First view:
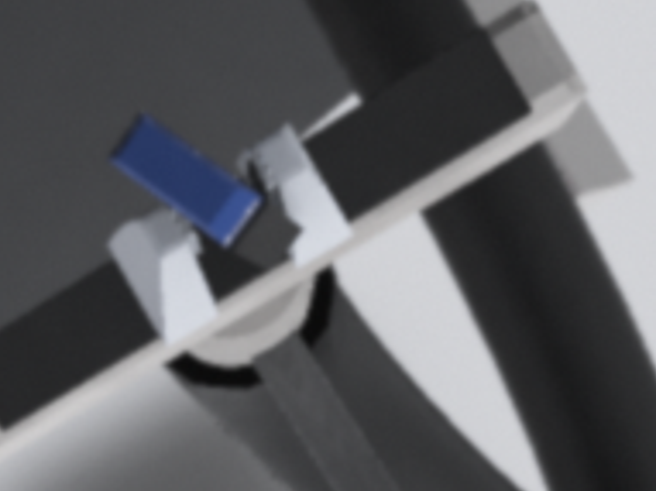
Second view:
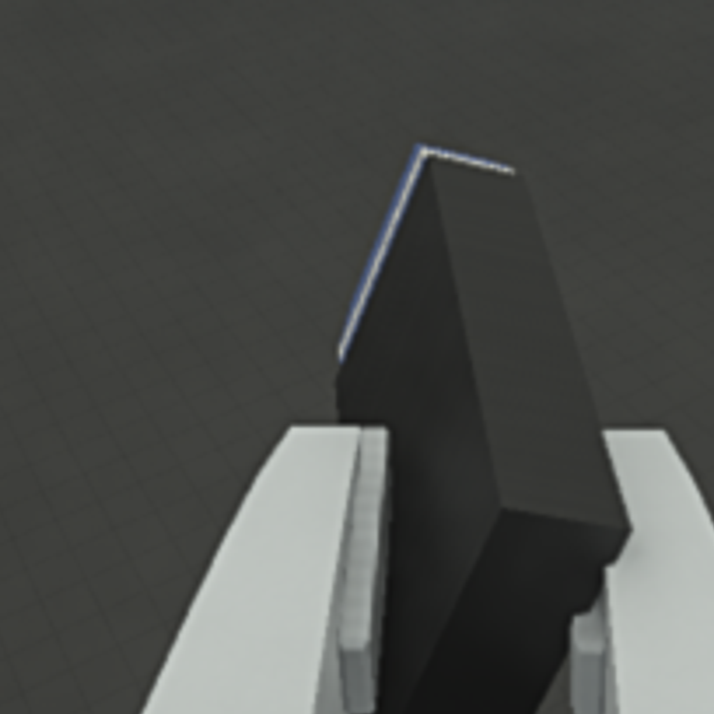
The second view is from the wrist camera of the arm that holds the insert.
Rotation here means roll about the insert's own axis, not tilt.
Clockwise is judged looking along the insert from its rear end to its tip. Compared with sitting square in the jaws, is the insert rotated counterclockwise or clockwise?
clockwise

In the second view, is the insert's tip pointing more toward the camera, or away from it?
away

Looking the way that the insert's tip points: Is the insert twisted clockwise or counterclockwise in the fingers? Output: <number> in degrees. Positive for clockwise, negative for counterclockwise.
22

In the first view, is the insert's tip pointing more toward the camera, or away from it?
toward
